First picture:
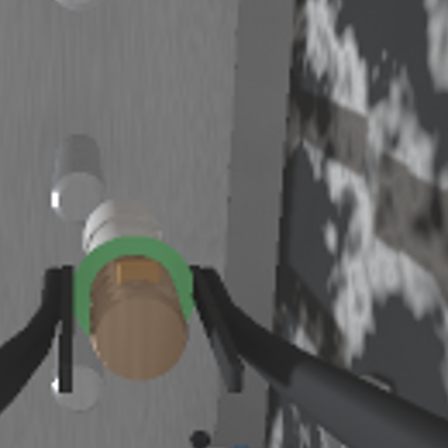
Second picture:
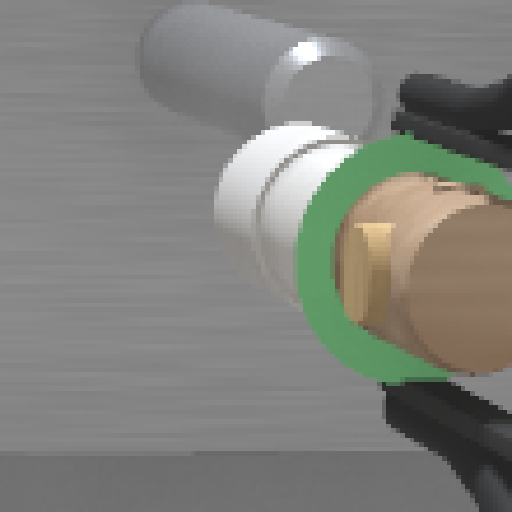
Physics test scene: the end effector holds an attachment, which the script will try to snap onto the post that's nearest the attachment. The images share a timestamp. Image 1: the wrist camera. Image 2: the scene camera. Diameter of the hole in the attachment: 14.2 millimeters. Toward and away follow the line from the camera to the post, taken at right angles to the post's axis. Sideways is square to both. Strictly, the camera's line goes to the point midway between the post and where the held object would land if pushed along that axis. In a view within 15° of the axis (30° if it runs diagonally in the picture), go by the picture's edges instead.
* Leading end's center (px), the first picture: [122, 234]
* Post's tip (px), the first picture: [79, 201]
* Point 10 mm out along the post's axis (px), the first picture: [79, 212]
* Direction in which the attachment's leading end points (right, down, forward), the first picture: [0.01, -0.26, 0.97]
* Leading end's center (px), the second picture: [295, 209]
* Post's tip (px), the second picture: [328, 103]
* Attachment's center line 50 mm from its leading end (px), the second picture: [461, 278]
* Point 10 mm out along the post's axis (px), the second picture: [358, 113]
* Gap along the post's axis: 8.4 mm
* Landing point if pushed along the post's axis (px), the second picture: [272, 199]
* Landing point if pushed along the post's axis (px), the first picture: [120, 224]
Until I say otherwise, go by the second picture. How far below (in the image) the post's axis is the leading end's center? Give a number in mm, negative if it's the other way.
+11.2
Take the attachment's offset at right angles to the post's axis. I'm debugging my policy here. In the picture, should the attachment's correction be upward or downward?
Upward
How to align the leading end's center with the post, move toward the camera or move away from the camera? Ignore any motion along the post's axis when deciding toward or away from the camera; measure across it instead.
Away
